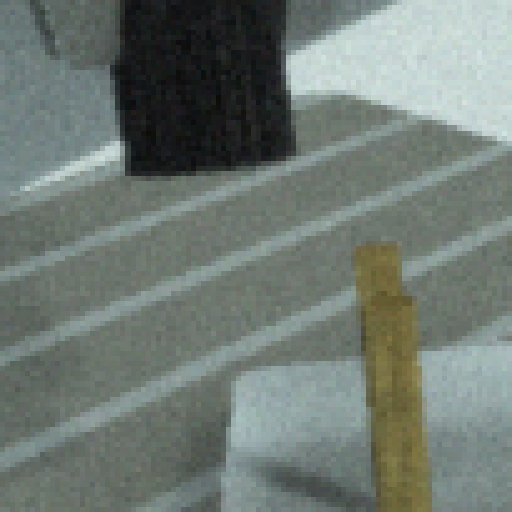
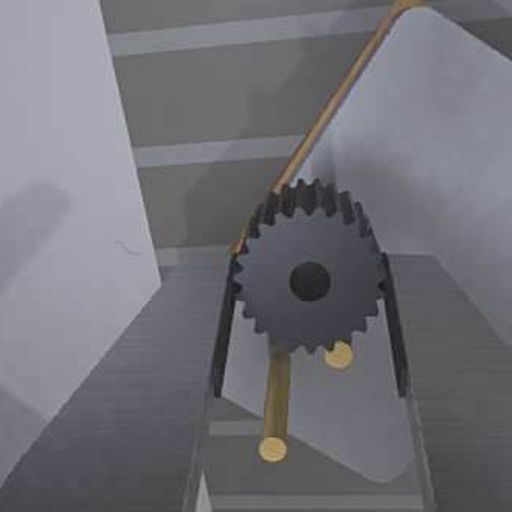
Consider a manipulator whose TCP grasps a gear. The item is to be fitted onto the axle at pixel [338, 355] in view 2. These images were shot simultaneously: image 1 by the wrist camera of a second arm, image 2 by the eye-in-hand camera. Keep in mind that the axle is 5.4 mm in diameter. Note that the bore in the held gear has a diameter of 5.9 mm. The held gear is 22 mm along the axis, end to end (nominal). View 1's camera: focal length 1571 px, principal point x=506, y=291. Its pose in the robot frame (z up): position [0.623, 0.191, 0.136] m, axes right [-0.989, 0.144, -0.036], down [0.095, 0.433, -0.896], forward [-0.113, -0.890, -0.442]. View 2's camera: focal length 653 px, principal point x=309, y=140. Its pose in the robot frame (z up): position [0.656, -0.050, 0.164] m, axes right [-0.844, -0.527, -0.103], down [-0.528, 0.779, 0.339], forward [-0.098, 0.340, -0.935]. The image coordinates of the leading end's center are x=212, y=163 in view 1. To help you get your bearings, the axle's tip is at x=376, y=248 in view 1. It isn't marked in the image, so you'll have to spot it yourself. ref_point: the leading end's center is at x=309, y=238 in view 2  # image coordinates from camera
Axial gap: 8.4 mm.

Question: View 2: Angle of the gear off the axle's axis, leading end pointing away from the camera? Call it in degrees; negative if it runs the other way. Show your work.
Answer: Leading end at x=309, y=238
20 mm back along its center line: x=310, y=277
If it were straight, that would be at x=309, y=285
The difference has a component of 7.7 px towards the camera
At about 6.58 px/mm, that's 7.7 / 6.58 = 1.2 mm
Its tail end leans asin(1.2 / 20) = 3° that way, so its leading end points away from the camera
Answer: 3
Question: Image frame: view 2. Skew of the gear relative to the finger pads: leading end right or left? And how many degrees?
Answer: 0 deg
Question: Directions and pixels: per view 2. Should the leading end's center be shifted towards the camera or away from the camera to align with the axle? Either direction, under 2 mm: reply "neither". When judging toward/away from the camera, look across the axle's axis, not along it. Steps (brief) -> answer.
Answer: View 2: leading end at x=309, y=238, axle at x=338, y=355
View 1: leading end at x=212, y=163, axle at x=376, y=248
Let g be the gap along the axis, d the offset away from view 2's camera, and s the offset to the right in view 2
s ≈ -4.1 mm
In view 2 it looks -19.5 mm out along the axis: 0.48 g + 0.88 d + 0.03 s = -19.5
In view 1 it looks 12.5 mm out along the axis: 0.97 g - 0.18 d + 0.14 s = 12.5
Solving: g = 8.5 mm, d = -26.7 mm
Answer: Away
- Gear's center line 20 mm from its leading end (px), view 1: x=190, y=3
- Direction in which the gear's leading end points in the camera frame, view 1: [0.10, 0.97, 0.22]
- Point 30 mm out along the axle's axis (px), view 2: x=347, y=457
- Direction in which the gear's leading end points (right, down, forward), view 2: [0.00, -0.13, 0.99]
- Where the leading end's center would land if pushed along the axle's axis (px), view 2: x=309, y=223
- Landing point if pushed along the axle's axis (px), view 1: x=220, y=227
